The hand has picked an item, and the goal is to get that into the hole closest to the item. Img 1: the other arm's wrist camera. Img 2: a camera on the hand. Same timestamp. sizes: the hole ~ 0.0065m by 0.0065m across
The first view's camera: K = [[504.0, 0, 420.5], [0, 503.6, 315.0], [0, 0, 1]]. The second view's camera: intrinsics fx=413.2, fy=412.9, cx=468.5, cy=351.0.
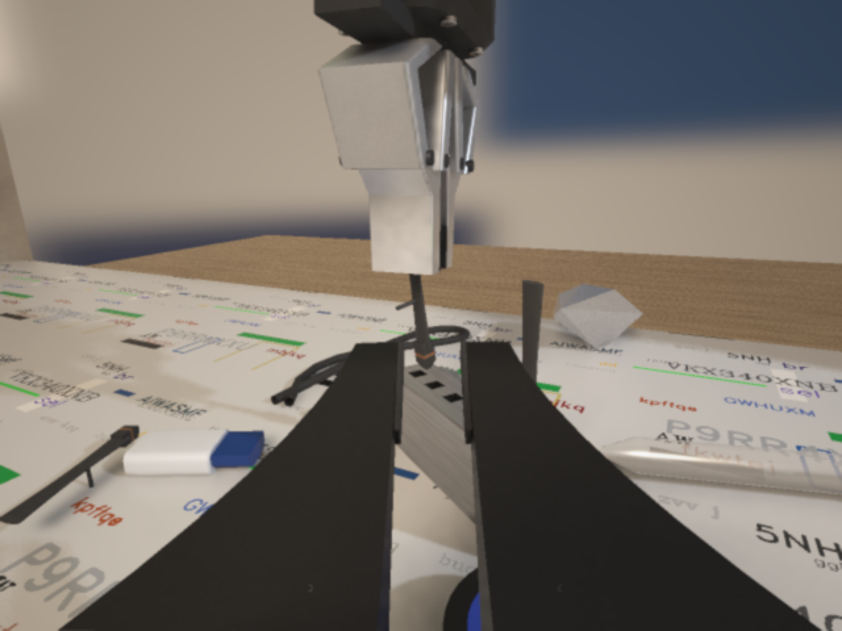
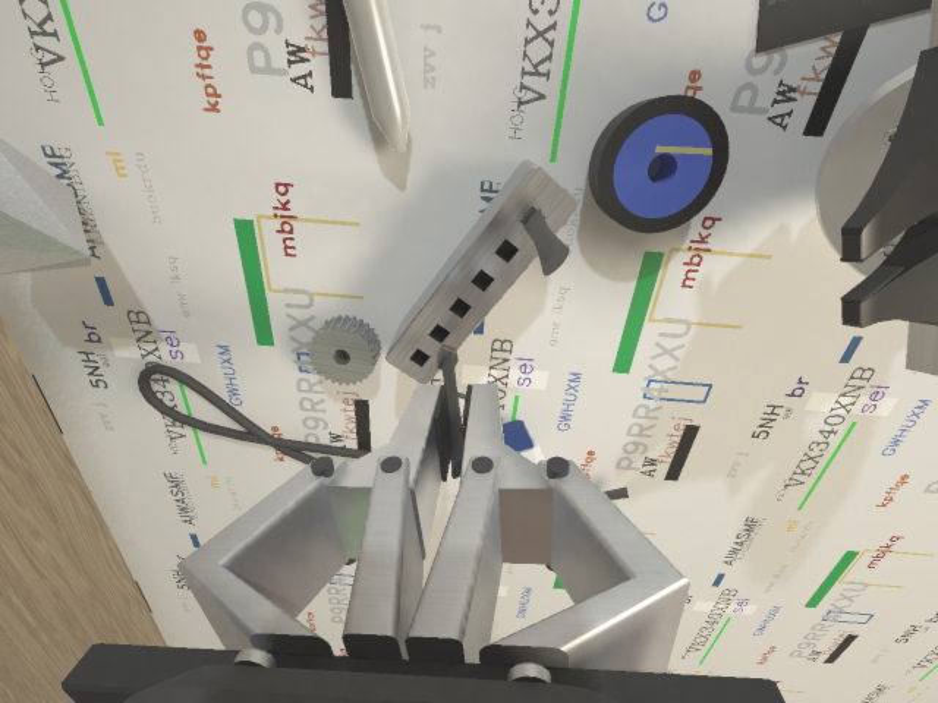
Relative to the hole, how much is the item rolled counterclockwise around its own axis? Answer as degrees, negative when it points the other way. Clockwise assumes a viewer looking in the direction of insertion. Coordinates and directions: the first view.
11

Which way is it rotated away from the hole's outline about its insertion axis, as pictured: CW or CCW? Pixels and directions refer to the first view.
CCW

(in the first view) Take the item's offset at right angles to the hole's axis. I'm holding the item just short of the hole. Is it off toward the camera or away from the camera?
It's off toward the camera.

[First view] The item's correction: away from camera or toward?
Away from the camera.

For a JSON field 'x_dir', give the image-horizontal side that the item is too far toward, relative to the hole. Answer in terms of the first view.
left

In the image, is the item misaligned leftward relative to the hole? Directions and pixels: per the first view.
Yes

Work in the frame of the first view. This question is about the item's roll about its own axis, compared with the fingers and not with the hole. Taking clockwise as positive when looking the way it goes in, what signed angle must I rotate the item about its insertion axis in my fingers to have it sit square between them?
-31°

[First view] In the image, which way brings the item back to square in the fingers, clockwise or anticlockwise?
anticlockwise

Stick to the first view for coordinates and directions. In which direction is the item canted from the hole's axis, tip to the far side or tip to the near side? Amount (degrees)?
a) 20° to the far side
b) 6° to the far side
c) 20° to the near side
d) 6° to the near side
b
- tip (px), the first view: (427, 367)
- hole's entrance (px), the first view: (434, 385)
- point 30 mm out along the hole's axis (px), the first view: (433, 314)
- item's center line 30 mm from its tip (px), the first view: (417, 298)
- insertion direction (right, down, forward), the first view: [0.02, 0.96, 0.28]
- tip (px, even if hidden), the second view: (445, 347)
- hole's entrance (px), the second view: (439, 333)
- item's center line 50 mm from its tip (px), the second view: (456, 435)
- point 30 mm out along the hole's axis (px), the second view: (430, 372)
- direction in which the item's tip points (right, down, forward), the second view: [-0.11, -0.51, 0.85]
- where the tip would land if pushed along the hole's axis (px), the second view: (447, 337)
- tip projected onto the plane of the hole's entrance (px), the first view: (427, 387)
